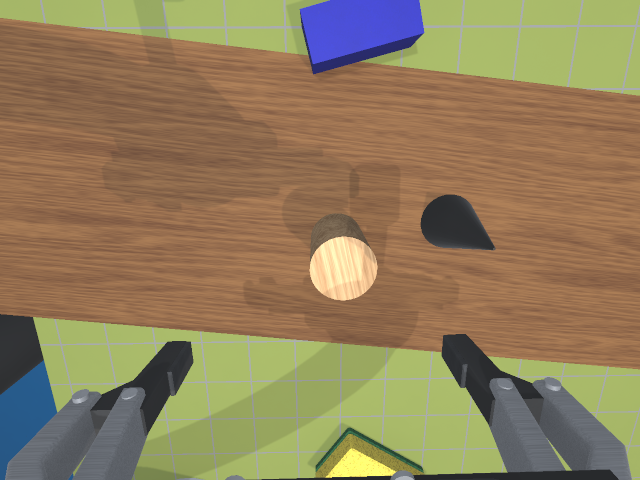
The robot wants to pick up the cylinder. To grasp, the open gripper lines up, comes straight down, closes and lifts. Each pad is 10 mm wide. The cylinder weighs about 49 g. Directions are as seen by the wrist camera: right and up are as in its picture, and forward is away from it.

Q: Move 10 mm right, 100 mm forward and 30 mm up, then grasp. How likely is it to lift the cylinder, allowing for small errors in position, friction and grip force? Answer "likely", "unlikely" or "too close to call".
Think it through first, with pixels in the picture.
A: Open fingertips: [259, 262] and [406, 259]
Their height above the table: 26 mm
Way in: clear.
The fingers overlap it by 41 mm from their tips.
Width at the pads: 37 mm
Once gripped, the pads press on it about 15° from head-on.
Weight: about 49 g
Center of mass: [339, 251], 9 mm horizontally from the middle of where it's gripped
The pads can hold that.
Answer: likely

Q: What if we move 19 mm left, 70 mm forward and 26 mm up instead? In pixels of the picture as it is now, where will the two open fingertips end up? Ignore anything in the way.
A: [203, 273] and [370, 269]

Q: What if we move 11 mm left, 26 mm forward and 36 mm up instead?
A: [188, 260] and [399, 255]

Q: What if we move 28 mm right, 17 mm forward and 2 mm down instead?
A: [267, 343] and [489, 338]

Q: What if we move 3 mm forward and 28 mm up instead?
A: [195, 283] and [439, 277]
